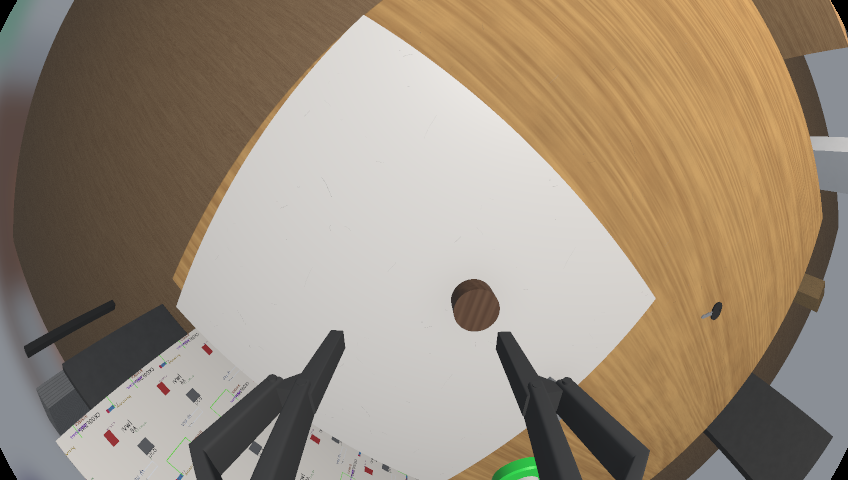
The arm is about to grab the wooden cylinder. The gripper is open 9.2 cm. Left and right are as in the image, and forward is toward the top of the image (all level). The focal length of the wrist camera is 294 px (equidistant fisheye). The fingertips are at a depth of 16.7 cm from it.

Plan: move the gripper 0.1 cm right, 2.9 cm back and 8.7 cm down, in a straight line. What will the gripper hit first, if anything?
The wooden cylinder

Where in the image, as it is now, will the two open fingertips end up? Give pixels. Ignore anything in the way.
(371, 319) and (473, 320)

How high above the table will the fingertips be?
0.9 cm

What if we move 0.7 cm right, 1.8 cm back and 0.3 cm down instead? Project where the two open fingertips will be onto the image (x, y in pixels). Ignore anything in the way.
(358, 361) and (502, 361)

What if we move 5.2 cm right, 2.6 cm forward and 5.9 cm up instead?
(433, 363) and (635, 343)
